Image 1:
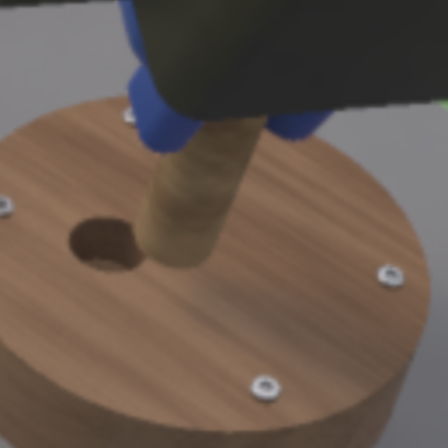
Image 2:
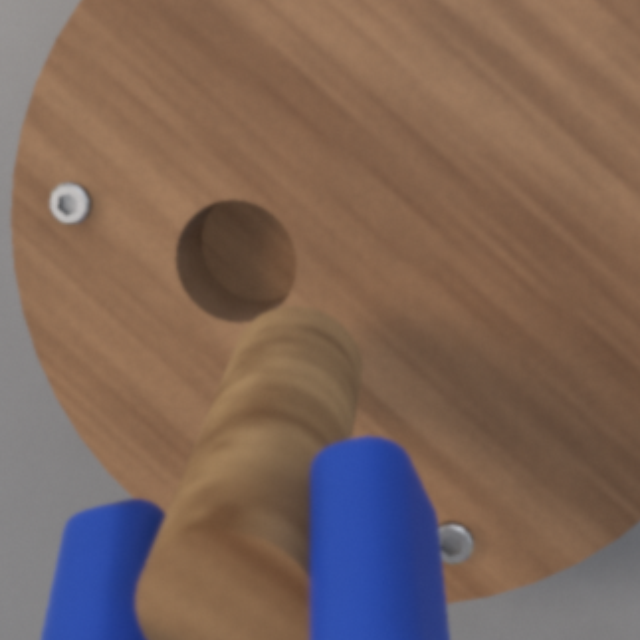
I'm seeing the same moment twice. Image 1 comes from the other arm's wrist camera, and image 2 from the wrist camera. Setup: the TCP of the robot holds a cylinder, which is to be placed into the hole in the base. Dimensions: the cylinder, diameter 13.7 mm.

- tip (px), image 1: [174, 236]
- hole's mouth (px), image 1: [109, 244]
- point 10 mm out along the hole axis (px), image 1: [116, 201]
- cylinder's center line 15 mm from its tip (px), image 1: [196, 177]
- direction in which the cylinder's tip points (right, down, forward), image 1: [-0.11, 0.57, 0.81]
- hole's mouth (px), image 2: [235, 261]
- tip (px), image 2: [297, 366]
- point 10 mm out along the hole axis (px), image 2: [211, 281]
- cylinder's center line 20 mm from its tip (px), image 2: [270, 460]
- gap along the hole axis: 10.9 mm
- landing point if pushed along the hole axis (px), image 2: [317, 339]
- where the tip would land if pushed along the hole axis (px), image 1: [164, 283]
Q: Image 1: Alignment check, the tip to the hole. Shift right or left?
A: left
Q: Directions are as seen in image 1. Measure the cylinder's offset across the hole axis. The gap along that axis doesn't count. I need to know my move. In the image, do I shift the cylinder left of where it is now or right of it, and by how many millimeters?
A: Left of it, 10.7 mm
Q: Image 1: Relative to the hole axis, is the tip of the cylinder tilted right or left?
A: left
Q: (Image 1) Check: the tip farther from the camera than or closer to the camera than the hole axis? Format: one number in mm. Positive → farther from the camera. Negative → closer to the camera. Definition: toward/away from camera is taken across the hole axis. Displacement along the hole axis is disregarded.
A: -7.1
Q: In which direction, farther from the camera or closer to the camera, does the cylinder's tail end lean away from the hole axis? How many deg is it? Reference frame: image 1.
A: 7° closer
